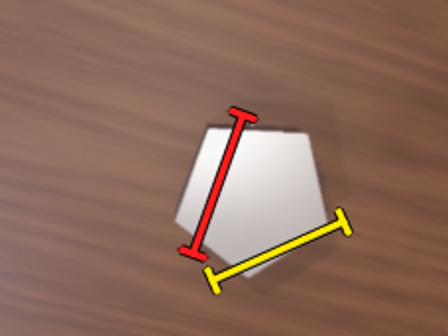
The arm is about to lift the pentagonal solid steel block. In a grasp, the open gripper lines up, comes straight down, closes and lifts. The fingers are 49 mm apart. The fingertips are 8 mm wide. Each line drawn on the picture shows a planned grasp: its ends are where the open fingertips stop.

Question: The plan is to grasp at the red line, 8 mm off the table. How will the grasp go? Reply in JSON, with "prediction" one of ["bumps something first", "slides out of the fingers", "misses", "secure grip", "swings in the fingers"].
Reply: {"prediction": "secure grip"}
